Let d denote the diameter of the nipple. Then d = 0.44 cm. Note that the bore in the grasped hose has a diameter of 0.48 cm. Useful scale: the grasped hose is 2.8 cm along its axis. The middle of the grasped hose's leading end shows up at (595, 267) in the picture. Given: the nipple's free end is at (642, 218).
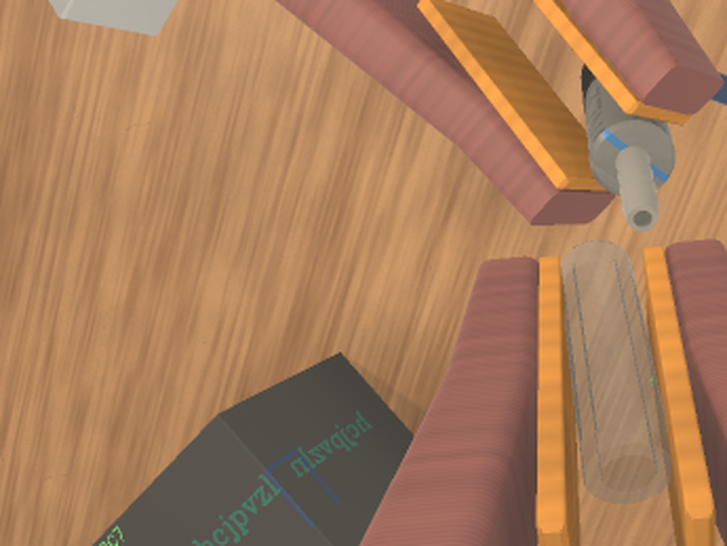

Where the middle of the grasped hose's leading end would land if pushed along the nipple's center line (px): (592, 236)

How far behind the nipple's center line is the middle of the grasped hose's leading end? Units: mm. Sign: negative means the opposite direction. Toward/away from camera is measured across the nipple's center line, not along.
+1.6

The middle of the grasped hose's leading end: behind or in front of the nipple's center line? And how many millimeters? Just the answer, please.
Behind, 1.6 mm
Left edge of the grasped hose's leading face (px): (559, 273)
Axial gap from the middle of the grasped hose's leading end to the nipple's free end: 6.2 mm
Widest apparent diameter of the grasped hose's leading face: 72 px
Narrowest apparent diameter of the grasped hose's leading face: 56 px

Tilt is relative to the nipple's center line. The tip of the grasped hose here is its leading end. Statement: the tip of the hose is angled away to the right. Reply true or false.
false

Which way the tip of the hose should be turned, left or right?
It should be turned to the right.

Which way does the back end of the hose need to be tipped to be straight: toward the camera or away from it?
The back end needs to be tipped toward the camera.
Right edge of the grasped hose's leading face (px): (630, 262)

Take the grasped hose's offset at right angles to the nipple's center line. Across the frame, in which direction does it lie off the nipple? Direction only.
left
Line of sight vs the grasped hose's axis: 38.7°
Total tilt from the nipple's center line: 4.8°
